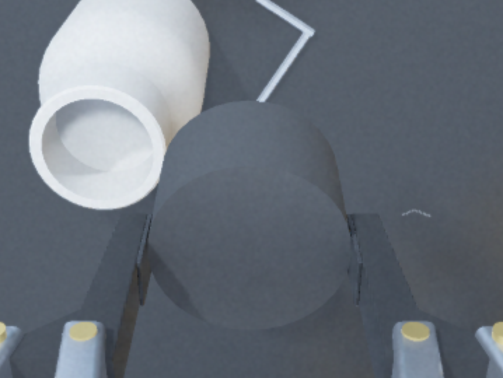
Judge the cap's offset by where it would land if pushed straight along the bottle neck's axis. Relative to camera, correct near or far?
Far
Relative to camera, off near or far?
Near
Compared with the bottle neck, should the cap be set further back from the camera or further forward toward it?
Further back
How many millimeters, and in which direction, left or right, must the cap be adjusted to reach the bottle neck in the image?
39 mm, left
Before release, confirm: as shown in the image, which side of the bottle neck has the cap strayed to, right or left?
Right
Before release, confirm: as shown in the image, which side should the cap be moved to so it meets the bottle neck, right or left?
Left
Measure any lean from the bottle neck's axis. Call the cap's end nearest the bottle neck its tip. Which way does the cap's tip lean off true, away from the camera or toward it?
Toward
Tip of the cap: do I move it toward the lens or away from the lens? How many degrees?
Away from the lens, 4°
